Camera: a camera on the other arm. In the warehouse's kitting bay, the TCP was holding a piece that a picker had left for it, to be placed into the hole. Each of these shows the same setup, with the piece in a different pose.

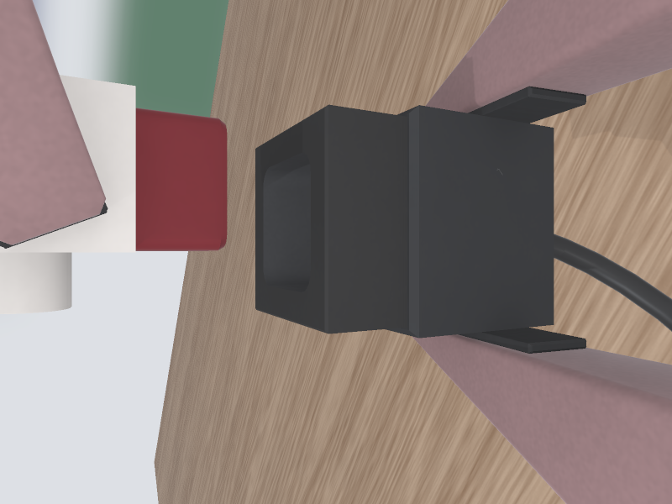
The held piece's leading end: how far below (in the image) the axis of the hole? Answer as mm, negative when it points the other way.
-5.0
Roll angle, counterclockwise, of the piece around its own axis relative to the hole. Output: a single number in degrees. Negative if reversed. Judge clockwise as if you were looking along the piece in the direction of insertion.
0
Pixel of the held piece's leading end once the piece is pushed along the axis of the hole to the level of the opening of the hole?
(283, 194)

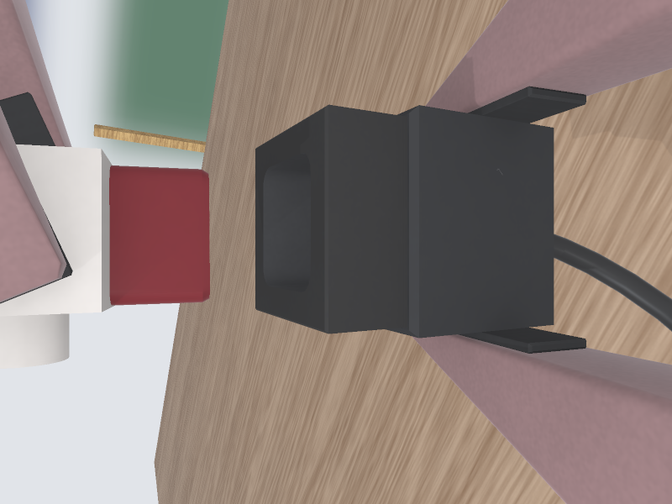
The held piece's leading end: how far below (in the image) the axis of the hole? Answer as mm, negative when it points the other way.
2.5
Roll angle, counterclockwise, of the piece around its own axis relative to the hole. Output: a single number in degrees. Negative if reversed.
2
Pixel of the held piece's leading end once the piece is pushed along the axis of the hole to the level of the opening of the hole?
(283, 239)

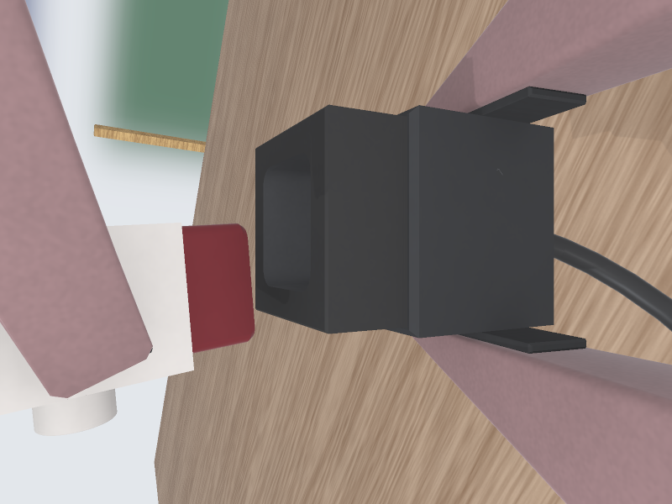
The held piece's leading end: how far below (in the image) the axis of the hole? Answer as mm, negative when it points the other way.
9.4
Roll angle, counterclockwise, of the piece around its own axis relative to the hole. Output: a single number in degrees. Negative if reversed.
0
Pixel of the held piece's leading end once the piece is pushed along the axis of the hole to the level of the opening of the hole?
(271, 279)

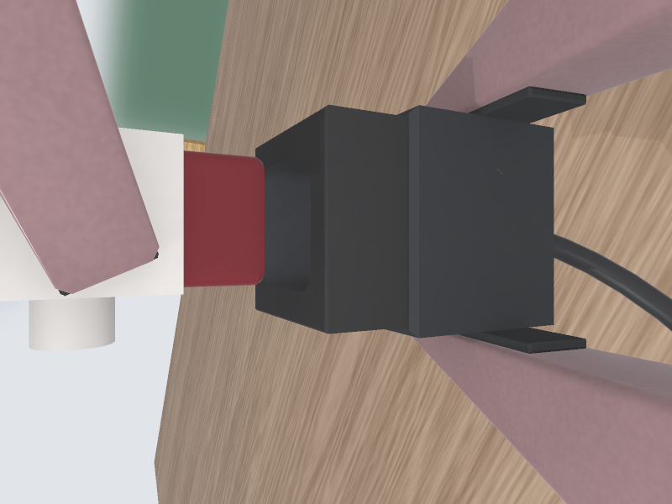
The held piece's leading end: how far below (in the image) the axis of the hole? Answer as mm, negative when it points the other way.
0.0
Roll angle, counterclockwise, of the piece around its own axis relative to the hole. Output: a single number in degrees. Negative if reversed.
0
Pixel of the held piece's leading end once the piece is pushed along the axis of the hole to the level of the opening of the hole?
(284, 224)

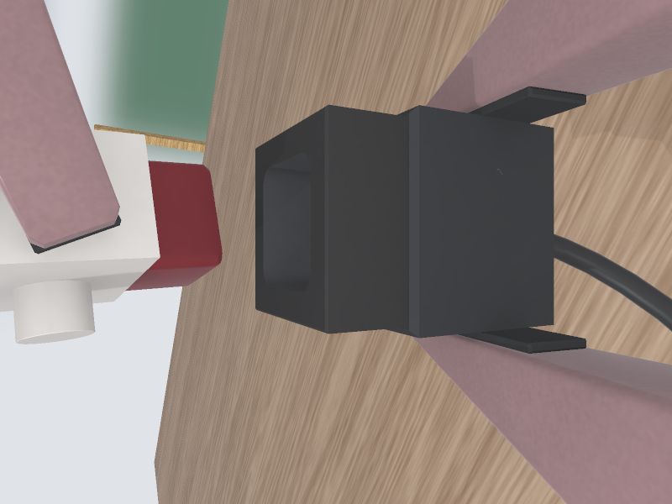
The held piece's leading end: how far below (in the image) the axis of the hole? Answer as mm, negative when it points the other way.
0.9
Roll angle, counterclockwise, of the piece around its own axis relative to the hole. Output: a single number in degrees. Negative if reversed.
16
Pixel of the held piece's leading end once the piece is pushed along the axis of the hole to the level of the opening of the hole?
(252, 229)

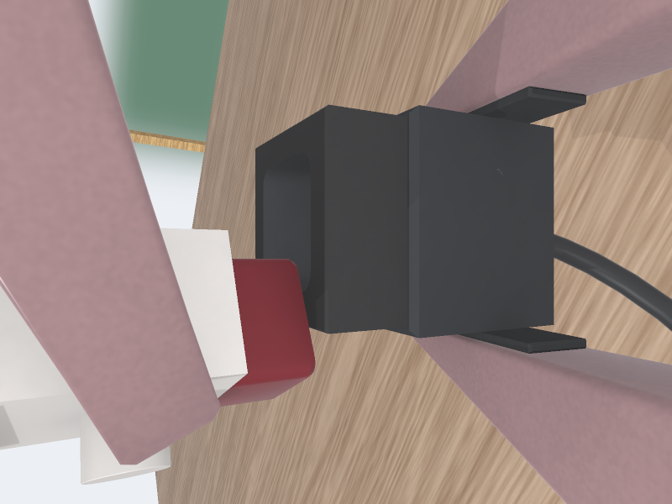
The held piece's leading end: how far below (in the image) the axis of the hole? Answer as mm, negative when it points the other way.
17.5
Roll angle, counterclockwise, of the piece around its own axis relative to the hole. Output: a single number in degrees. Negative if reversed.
26
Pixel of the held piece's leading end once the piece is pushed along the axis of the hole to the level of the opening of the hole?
(287, 330)

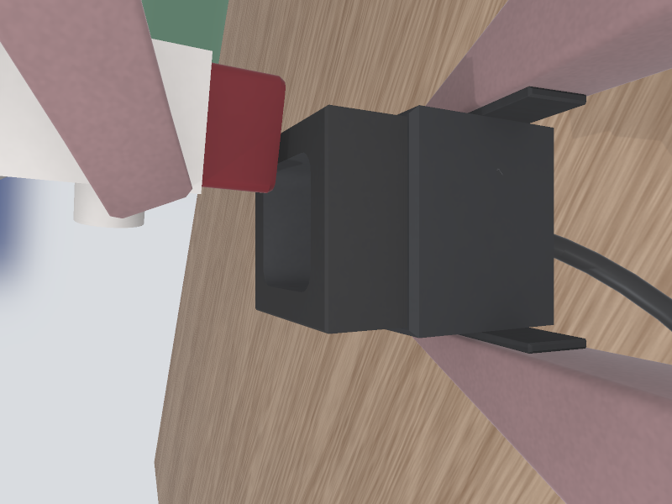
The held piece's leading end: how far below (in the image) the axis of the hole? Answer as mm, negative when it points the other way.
-14.9
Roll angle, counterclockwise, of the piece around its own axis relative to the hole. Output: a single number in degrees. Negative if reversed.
-13
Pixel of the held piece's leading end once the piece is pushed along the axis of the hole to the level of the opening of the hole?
(271, 136)
